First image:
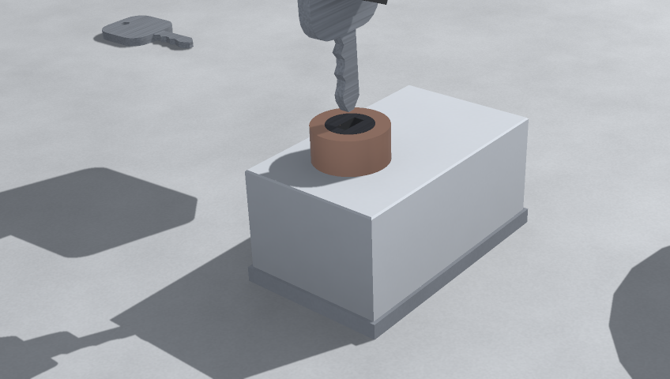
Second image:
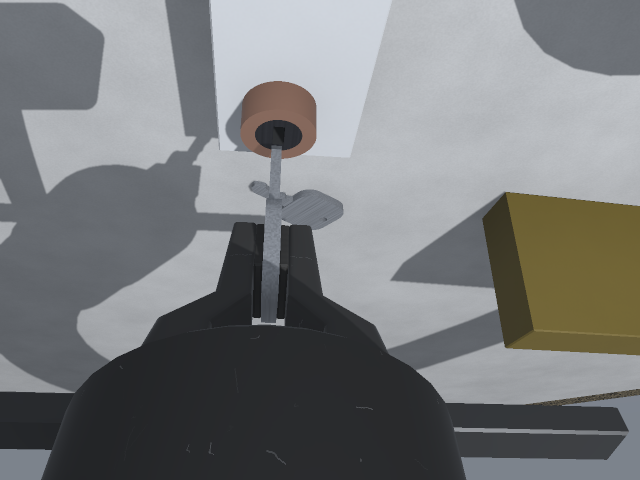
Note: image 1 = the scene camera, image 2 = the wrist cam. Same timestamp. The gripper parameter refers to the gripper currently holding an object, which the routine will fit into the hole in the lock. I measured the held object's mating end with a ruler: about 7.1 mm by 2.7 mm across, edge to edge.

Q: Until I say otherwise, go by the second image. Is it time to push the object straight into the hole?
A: Yes. It's lined up and straight, so push it straight in.
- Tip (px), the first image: (347,109)
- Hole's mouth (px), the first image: (349,123)
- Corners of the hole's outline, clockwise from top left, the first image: (335,127), (354,117), (363,120), (345,130)
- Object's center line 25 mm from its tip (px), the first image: (341,15)
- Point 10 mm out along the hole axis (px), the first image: (348,87)
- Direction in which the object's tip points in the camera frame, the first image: [0.06, 0.88, 0.48]
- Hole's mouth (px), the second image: (278,135)
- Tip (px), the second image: (276,148)
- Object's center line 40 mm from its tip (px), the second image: (270,283)
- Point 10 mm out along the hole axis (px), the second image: (277,165)
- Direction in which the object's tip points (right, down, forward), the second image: [0.01, -0.89, 0.46]
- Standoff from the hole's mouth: 4.0 mm
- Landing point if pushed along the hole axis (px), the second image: (276,136)
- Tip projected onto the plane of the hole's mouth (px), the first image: (347,123)

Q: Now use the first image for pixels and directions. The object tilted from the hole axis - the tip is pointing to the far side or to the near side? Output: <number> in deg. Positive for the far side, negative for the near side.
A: 0
